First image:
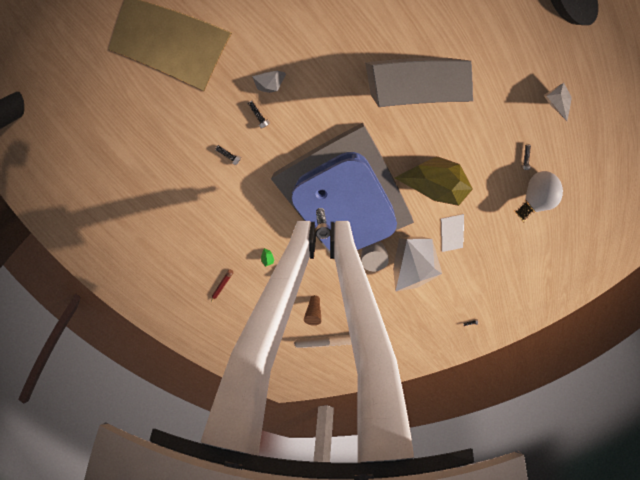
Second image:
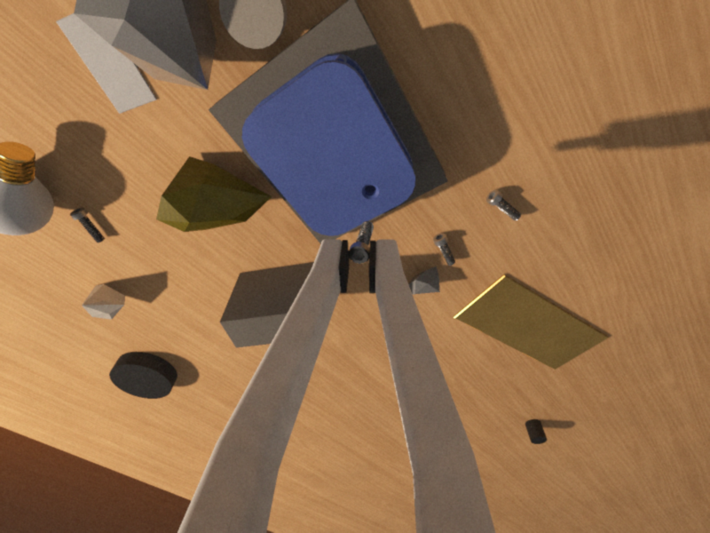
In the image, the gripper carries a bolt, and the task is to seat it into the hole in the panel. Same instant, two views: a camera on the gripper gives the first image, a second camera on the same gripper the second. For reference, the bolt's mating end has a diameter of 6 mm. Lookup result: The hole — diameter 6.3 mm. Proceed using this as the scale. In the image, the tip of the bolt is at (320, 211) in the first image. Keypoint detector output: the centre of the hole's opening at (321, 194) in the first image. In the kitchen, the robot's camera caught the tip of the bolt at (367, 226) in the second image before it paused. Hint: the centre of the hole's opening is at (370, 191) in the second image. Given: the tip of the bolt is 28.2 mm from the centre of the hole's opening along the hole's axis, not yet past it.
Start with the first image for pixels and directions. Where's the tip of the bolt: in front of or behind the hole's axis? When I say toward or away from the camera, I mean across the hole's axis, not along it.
In front

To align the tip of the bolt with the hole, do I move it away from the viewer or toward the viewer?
Away

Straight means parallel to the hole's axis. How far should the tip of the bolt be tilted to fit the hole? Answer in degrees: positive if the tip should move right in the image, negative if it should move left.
+9.2°

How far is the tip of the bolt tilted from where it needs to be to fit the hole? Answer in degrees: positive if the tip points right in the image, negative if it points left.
-9.2°

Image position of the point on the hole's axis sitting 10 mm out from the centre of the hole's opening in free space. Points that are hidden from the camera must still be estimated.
(320, 200)

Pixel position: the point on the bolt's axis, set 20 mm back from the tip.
(322, 229)

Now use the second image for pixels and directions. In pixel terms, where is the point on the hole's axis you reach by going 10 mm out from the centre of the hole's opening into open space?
(370, 201)

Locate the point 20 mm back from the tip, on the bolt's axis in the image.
(360, 250)

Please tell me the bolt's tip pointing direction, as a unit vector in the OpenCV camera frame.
[0.19, -0.61, 0.77]

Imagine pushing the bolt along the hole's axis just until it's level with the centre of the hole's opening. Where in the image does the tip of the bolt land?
(368, 196)

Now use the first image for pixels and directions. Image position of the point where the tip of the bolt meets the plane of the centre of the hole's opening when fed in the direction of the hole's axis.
(322, 190)
